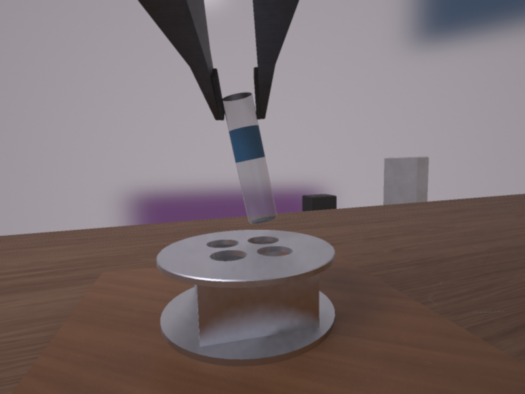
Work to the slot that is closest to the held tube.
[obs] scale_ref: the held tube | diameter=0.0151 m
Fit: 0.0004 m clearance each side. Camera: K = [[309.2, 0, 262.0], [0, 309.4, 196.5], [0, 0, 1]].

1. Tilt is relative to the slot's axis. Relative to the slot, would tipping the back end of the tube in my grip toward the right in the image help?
Yes
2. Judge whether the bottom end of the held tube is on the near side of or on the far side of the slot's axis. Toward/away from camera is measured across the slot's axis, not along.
far side
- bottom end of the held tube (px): [263, 219]
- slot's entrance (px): [263, 240]
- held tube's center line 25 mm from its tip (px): [252, 172]
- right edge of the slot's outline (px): [279, 239]
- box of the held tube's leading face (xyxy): [250, 216, 276, 223]
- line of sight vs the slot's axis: 75.8 degrees
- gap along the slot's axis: 9.7 mm
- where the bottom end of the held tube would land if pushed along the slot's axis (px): [263, 238]
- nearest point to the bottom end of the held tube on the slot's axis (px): [262, 221]
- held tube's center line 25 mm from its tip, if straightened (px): [262, 170]
